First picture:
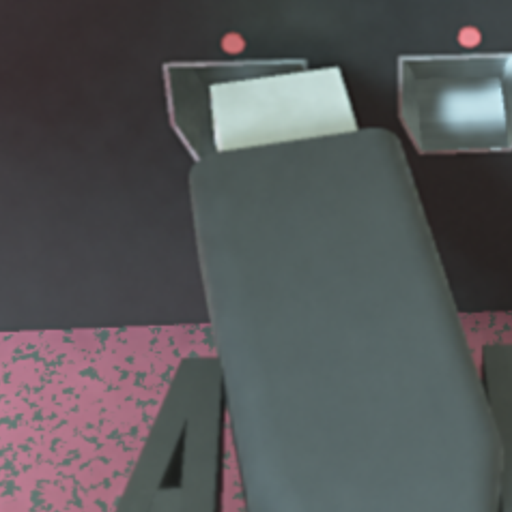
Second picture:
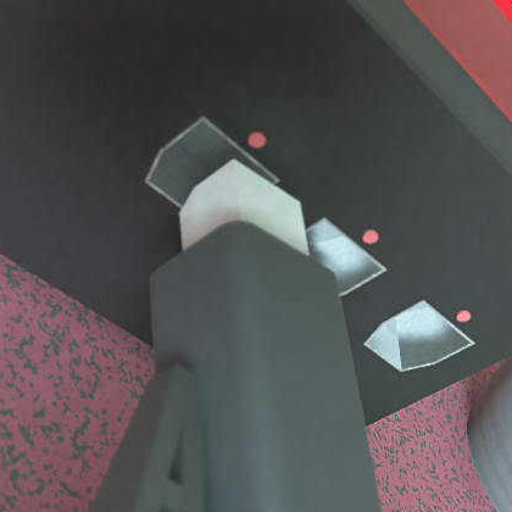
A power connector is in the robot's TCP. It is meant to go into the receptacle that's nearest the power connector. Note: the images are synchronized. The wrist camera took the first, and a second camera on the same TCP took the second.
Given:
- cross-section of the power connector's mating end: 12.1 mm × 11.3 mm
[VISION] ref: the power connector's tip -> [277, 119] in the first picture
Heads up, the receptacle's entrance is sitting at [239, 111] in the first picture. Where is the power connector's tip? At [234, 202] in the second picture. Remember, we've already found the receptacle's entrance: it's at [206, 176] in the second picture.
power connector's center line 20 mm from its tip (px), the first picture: [314, 264]
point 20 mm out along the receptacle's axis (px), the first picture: [233, 257]
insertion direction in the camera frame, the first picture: [-0.08, -0.67, 0.74]
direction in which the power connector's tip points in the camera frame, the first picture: [-0.26, -0.65, 0.71]
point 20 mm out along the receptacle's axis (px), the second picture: [198, 292]
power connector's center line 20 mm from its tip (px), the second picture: [251, 335]
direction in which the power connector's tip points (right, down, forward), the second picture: [-0.13, -0.81, 0.57]
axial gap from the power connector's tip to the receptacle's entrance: 3 mm
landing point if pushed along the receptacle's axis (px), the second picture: [235, 186]
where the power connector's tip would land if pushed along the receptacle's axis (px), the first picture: [277, 99]
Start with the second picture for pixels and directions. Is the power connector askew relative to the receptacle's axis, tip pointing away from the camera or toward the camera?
toward
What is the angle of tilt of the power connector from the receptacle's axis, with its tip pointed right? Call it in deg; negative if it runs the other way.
-7
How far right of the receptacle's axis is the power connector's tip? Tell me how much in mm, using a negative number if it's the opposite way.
4
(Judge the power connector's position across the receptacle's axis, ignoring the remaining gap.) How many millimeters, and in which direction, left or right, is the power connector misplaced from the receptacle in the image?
4 mm, right
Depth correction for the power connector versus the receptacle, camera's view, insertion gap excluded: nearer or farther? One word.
nearer
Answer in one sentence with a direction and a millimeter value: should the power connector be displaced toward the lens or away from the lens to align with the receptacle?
It should be displaced 1 mm toward the lens.
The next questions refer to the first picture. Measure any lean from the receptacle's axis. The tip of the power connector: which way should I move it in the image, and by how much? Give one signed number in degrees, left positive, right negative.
-10°
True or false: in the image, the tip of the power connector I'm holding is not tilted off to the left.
False
